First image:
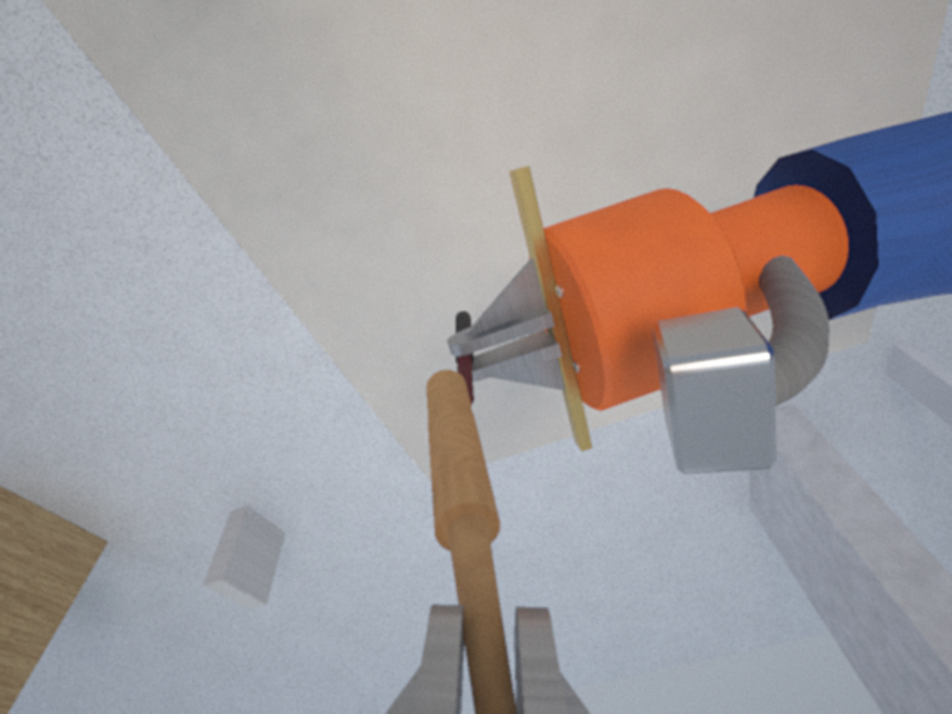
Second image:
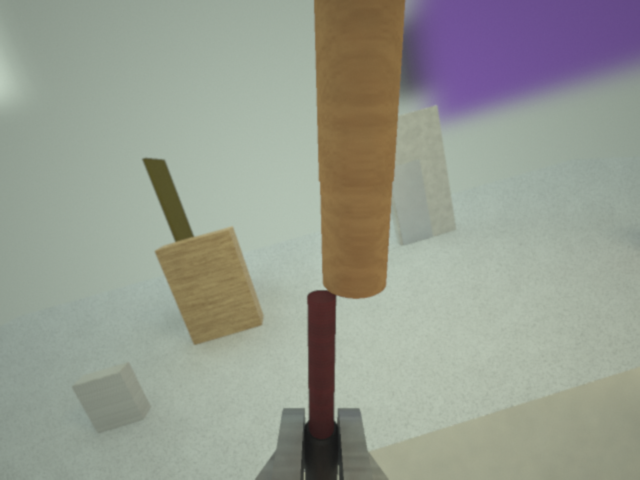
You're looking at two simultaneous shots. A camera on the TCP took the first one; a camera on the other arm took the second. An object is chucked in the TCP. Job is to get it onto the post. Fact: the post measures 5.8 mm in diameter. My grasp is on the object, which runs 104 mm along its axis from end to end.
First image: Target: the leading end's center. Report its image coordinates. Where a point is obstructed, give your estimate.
(446, 387)
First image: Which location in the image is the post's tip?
(465, 399)
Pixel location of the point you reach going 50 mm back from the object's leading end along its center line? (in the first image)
(461, 486)
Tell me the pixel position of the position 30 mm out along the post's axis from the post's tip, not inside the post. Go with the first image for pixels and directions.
(467, 451)
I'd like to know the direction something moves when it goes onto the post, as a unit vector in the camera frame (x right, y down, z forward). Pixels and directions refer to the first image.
[-0.03, -0.41, 0.91]
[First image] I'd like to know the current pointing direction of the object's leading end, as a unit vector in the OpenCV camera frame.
[-0.13, -0.41, 0.90]
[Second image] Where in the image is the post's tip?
(321, 296)
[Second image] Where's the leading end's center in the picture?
(354, 282)
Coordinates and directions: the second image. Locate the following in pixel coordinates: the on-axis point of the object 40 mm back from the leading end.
(357, 70)
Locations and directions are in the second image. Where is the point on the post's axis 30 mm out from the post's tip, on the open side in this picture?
(322, 137)
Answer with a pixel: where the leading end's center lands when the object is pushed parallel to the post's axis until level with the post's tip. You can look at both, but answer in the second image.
(353, 285)
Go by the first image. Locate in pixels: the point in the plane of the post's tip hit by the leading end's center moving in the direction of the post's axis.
(446, 386)
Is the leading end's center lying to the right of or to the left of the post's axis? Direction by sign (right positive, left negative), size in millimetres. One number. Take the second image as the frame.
7
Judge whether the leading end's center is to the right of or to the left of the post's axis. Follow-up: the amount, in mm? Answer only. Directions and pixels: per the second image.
Right, 7 mm
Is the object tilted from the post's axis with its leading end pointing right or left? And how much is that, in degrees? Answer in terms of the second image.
Right, 1 degree
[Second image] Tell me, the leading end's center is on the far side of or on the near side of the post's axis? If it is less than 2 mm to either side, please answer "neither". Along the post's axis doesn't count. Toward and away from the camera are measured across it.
Far side
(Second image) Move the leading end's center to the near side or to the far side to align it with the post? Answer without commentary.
Near side
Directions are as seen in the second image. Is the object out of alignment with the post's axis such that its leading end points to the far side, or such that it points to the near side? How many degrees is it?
Far side, 5 degrees
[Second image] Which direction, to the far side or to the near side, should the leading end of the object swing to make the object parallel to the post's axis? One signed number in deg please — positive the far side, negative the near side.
-5
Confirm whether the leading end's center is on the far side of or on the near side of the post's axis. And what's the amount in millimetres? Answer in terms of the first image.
Near side, 5 mm
